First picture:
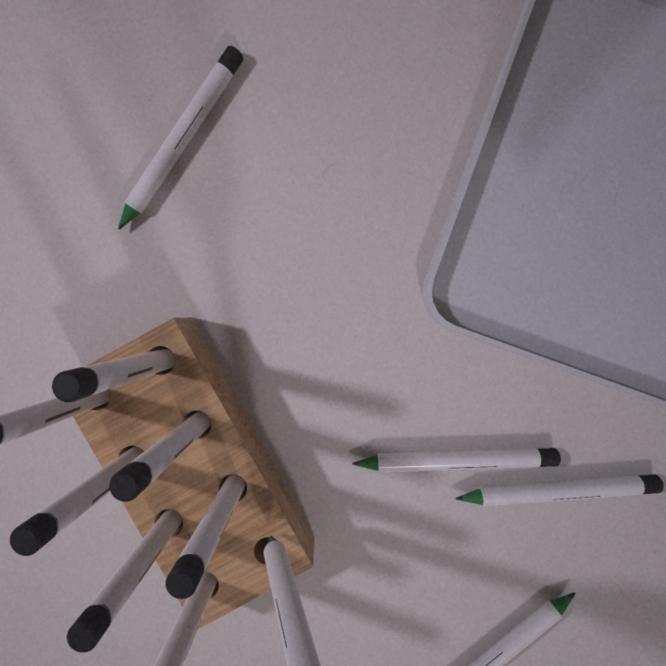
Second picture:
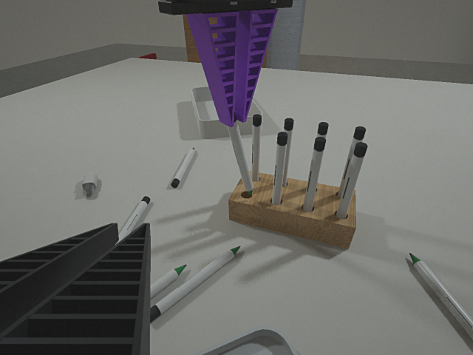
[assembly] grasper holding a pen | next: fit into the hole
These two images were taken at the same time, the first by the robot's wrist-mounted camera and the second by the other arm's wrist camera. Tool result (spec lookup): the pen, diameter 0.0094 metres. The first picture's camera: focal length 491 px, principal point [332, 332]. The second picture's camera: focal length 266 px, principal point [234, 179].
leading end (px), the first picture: [270, 536]
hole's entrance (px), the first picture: [268, 551]
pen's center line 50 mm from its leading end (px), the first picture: [288, 604]
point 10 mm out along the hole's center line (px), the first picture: [265, 561]
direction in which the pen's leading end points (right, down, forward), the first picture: [-0.25, -0.08, 0.97]
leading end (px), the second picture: [251, 196]
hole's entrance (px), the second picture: [246, 194]
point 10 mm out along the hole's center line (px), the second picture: [246, 187]
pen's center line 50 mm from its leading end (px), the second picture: [242, 161]
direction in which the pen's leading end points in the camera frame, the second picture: [0.22, 0.71, 0.66]
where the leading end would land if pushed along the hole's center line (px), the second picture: [251, 199]
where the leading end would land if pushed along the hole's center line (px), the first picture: [272, 532]
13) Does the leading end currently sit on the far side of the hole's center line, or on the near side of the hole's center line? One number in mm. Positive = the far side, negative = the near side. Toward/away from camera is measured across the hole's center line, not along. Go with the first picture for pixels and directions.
-9
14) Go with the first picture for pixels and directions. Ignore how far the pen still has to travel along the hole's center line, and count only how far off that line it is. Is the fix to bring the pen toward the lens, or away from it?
Away from the lens, 9 mm.
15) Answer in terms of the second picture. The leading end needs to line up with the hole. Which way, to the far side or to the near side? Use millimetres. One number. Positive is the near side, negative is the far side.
-8
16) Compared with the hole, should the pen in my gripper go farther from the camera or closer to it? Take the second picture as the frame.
It should go farther from the camera.
